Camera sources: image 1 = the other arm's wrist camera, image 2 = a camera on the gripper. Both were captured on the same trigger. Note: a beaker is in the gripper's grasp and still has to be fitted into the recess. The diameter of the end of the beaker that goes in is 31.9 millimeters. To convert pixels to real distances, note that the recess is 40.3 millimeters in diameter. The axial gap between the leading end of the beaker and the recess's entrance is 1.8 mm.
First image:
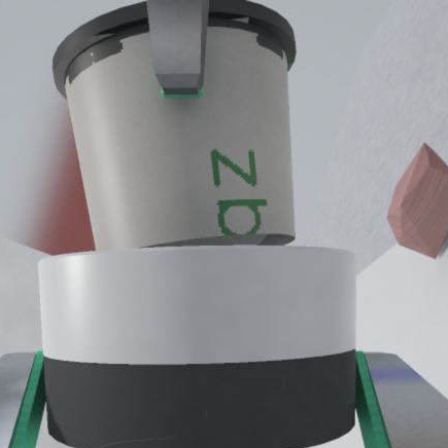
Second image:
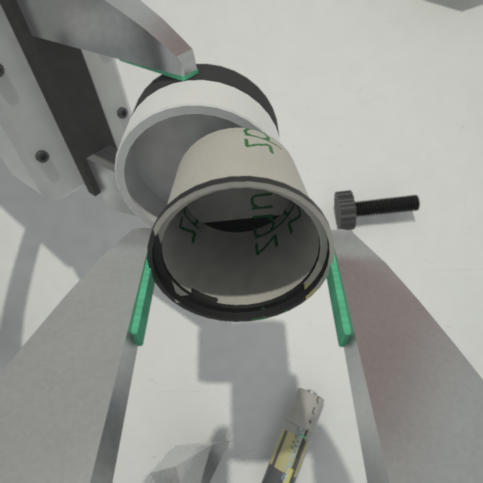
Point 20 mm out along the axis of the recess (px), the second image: x=195, y=236
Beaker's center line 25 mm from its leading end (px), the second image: x=240, y=246
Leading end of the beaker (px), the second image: x=237, y=185
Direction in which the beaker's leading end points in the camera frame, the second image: [-0.04, -0.64, 0.77]
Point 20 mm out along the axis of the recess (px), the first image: x=194, y=117

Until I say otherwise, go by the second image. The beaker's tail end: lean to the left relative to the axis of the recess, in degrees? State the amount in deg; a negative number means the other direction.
-1

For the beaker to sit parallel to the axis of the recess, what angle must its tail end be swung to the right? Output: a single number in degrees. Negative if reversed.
-1

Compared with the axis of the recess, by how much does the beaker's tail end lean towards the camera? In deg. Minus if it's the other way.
+6

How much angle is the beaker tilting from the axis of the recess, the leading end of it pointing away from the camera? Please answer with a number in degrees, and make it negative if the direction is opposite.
+6
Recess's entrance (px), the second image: x=200, y=184
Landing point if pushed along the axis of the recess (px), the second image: x=237, y=181
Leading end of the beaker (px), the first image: x=196, y=252
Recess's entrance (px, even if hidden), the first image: x=197, y=259
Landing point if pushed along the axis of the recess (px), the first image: x=197, y=263

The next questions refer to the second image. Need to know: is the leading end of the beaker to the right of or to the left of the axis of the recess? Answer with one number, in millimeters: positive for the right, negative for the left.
+9.6

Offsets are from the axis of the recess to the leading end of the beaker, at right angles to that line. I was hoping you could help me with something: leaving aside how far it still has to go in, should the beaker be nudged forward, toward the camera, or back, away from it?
back

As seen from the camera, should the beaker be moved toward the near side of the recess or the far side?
far

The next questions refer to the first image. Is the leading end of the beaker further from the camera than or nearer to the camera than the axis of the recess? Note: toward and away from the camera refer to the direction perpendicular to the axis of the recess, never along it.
Further

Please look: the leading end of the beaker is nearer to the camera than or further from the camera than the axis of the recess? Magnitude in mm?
Further, 9.8 mm
